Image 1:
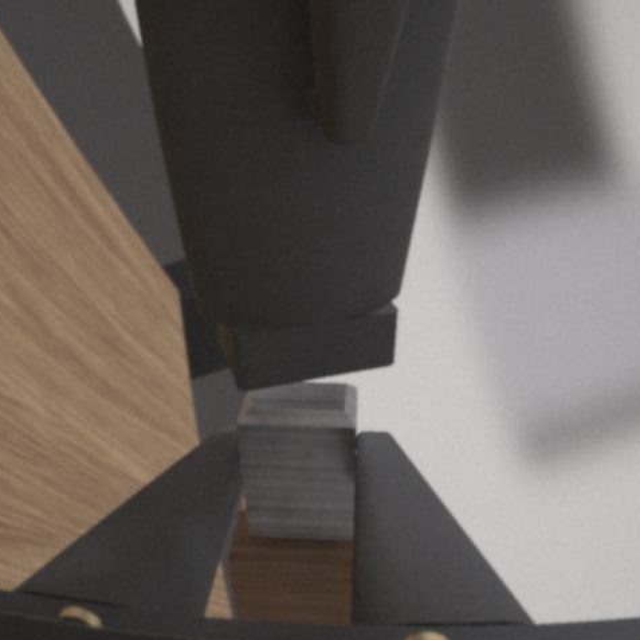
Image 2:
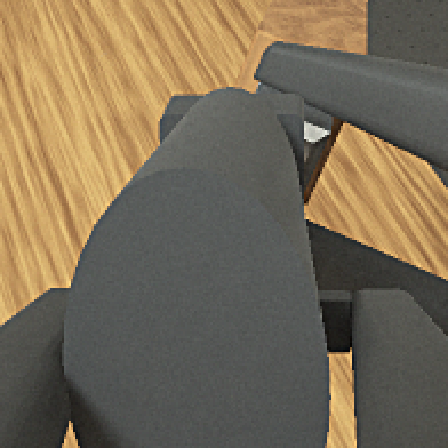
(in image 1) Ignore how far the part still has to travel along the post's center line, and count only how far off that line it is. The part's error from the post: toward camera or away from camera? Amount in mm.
Away from camera, 4 mm.

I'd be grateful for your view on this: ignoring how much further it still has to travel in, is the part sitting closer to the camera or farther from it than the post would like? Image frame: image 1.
farther

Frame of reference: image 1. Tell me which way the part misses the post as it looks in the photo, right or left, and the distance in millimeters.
Right, 1 millimeter

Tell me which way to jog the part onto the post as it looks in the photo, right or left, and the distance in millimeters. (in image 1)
Left, 1 millimeter

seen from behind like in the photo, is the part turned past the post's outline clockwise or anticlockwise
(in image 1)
anticlockwise

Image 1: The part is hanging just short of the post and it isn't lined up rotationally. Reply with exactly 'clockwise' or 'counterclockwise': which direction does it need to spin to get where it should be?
clockwise

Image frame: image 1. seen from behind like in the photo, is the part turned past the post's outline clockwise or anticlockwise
anticlockwise

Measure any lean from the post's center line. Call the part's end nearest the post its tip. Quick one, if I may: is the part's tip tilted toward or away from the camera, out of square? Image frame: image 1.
Away

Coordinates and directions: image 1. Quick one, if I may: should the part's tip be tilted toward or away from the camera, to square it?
Toward

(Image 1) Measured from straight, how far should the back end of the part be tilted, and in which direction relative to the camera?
3°, away from the camera
